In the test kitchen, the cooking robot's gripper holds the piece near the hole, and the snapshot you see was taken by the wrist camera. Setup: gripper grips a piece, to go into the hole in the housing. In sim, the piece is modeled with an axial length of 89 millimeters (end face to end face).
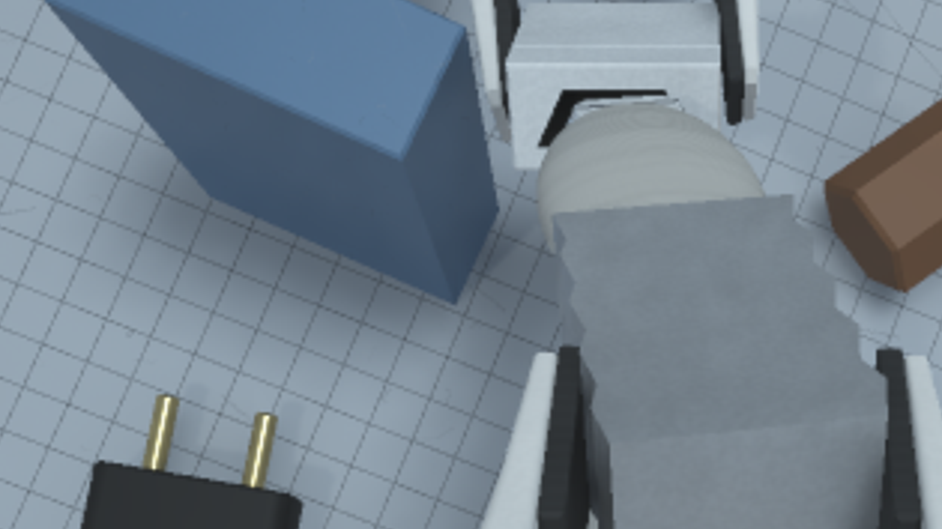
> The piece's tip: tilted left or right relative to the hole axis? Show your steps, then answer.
Tip at (624, 117)
50 mm back along its center line: (681, 296)
If it were straight, that would be at (602, 266)
The difference has a component of 82.7 px right
At about 9.1 px/mm, that's 82.7 / 9.1 = 9.1 mm
Its rear end leans asin(9.1 / 50) = 10° that way, so its tip points left
So: Left

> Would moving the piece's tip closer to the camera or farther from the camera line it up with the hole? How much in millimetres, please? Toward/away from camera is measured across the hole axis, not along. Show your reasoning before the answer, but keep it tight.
Tip at (624, 117), hole at (615, 118)
Gap along the axis ≈ 2.8 mm
Pushed straight in, it lands at (624, 110)
Its miss has a component of 9.5 px closer to the camera
Scale that way ≈ 7.01 px/mm
Offset = 9.5 / 7.01 = 1.4 mm
So: Farther, 1.4 mm

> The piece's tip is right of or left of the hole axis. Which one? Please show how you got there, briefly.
Tip at (624, 117), hole at (615, 118)
Gap along the axis ≈ 2.8 mm
Pushed straight in, it lands at (624, 110)
Its miss has a component of 8.6 px right
Scale that way ≈ 7.21 px/mm
Offset = 8.6 / 7.21 = 1.2 mm
So: Right

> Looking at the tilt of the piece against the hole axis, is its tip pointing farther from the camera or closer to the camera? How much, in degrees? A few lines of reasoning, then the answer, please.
Tip at (624, 117)
50 mm back along its center line: (681, 296)
If it were straight, that would be at (602, 266)
The difference has a component of 19.8 px farther from the camera
At about 8.34 px/mm, that's 19.8 / 8.34 = 2.4 mm
Its rear end leans asin(2.4 / 50) = 3° that way, so its tip points closer to the camera
So: Closer, 3°
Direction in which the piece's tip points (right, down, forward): [-0.18, -0.60, 0.78]
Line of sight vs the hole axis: 19°
